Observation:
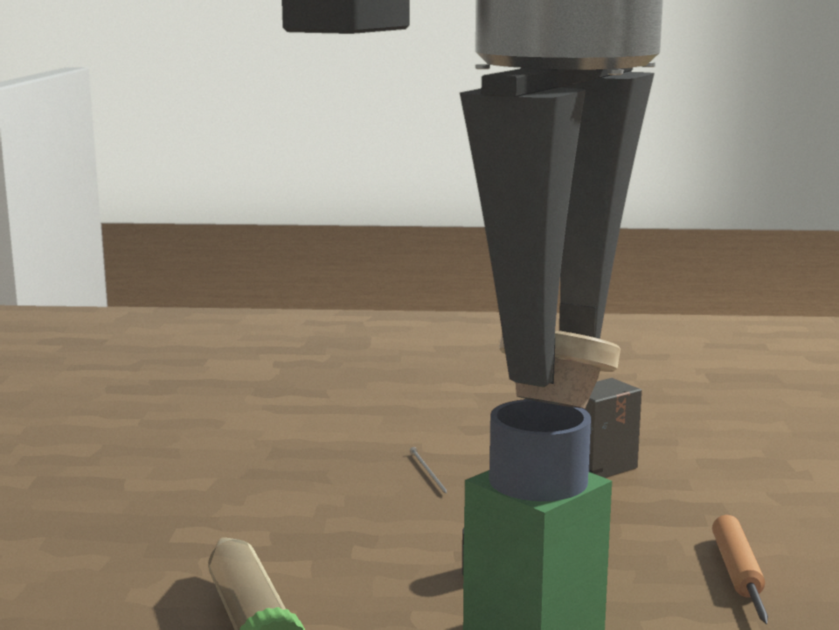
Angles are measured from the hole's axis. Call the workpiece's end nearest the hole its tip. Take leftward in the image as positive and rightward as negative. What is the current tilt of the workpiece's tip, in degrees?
8°
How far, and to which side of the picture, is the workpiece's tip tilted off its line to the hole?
8° to the left
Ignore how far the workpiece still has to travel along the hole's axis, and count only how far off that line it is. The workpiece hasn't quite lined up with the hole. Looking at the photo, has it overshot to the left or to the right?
It has overshot to the right.
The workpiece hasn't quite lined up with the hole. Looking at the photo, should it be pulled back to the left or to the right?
It should be pulled back to the left.
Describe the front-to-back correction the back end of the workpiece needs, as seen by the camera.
Leaning toward the camera
